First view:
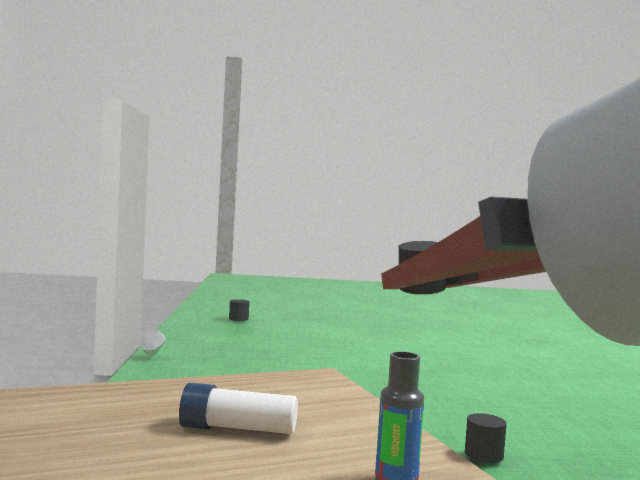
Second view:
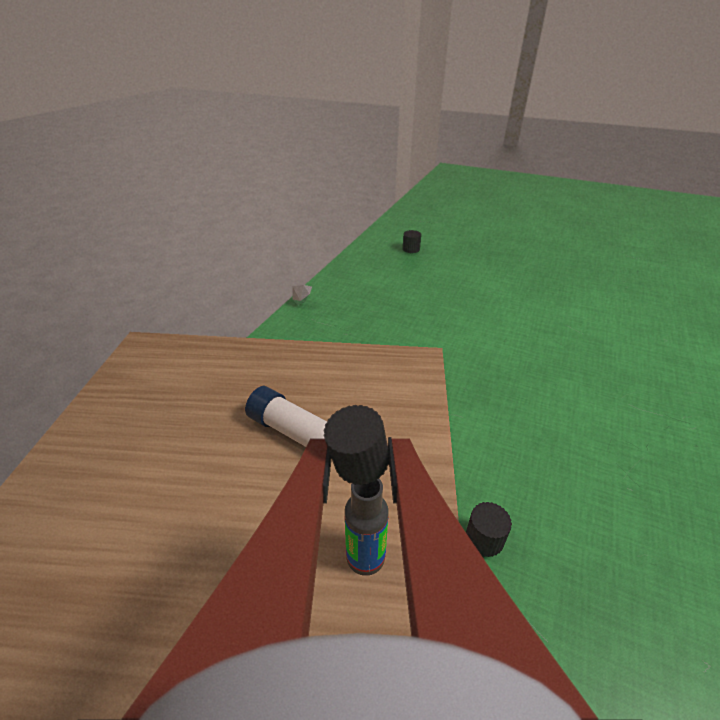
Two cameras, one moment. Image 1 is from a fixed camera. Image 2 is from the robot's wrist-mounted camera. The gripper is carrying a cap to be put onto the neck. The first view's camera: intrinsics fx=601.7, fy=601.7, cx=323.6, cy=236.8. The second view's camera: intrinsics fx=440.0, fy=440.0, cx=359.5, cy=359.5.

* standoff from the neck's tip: 31.3 mm
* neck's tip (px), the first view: [405, 355]
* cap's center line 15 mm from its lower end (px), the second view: [354, 433]
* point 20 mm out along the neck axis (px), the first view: [408, 309]
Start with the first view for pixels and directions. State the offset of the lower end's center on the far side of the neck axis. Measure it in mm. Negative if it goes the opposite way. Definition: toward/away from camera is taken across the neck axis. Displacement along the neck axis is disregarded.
-10.1
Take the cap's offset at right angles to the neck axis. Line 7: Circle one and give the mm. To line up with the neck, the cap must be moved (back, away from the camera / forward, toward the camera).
Back, away from the camera, 10.1 mm
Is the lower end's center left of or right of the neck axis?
right
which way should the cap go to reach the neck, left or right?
left
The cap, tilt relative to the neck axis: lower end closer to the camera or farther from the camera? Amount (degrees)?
farther, 9°
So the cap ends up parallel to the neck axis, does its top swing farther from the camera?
yes
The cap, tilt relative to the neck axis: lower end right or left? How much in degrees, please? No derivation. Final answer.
right, 5°
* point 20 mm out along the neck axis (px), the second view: [367, 455]
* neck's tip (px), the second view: [366, 486]
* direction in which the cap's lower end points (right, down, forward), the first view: [0.05, 0.98, 0.20]
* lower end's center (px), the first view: [422, 287]
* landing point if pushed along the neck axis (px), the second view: [361, 511]
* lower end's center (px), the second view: [362, 459]
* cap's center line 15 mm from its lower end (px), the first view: [421, 252]
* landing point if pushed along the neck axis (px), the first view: [416, 362]
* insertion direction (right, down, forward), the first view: [-0.06, 1.00, 0.07]
